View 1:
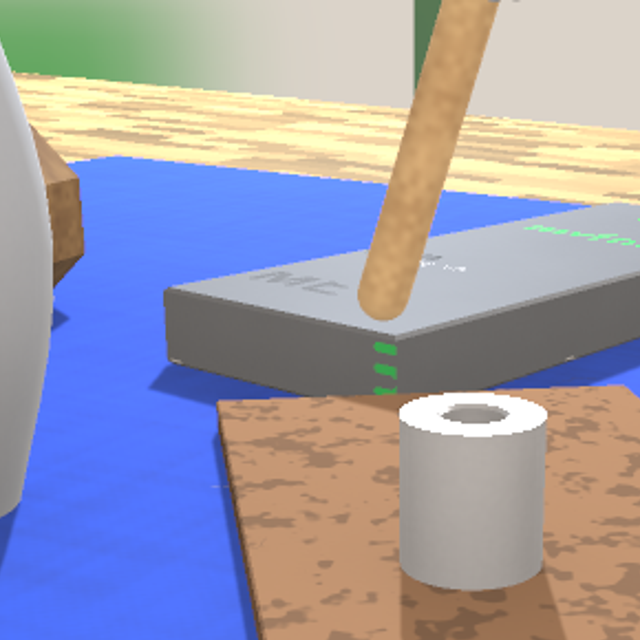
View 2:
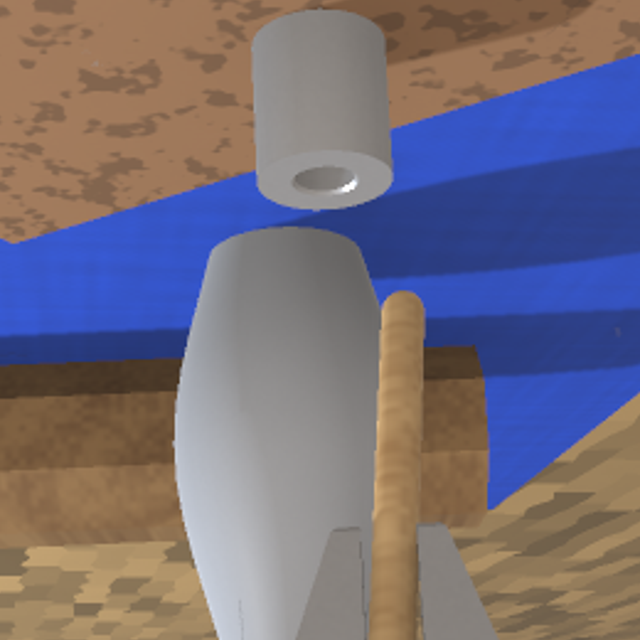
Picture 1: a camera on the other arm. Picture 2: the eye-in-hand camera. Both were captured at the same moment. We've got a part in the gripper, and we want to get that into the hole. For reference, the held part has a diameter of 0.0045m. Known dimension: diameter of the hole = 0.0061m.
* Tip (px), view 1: [376, 318]
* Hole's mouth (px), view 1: [473, 413]
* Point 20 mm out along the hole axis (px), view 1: [475, 201]
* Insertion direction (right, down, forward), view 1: [-0.04, 0.93, 0.36]
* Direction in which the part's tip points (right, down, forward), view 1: [-0.33, 0.89, 0.31]
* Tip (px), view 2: [403, 295]
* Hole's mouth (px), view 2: [325, 181]
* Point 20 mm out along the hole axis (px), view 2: [334, 366]
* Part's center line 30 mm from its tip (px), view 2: [395, 546]
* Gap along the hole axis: 10.2 mm
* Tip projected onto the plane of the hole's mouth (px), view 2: [398, 205]
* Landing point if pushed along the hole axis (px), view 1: [377, 429]

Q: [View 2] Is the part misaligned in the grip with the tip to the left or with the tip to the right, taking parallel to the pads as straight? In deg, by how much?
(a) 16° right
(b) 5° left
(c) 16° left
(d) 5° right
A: d

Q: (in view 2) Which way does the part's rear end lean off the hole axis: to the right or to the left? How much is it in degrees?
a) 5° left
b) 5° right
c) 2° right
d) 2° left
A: a

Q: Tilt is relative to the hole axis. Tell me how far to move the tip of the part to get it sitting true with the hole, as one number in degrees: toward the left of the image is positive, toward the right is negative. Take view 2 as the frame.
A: 5°

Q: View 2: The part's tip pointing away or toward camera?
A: away

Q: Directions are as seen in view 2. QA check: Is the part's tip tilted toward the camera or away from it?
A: The tip is tilted 16° away from the camera.

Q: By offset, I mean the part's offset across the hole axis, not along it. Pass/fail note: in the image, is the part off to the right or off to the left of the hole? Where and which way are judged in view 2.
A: Off to the right

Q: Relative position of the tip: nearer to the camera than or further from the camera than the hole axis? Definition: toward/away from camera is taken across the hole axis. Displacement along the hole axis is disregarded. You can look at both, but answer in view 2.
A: Further

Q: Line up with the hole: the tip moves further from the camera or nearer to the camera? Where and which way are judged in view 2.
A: Nearer

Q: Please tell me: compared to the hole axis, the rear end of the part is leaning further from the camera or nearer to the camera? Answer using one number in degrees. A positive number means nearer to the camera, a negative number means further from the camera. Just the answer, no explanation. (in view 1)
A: 0
